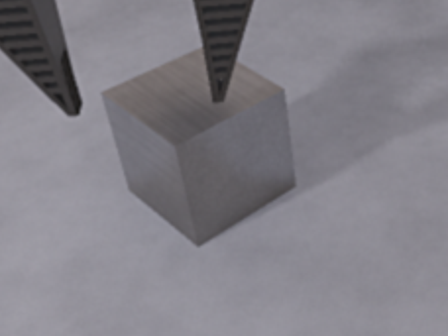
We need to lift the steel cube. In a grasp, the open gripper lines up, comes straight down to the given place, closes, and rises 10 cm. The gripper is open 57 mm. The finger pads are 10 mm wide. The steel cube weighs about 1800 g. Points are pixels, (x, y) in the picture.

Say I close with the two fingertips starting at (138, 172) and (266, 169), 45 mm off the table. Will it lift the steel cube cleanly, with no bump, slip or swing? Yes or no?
No
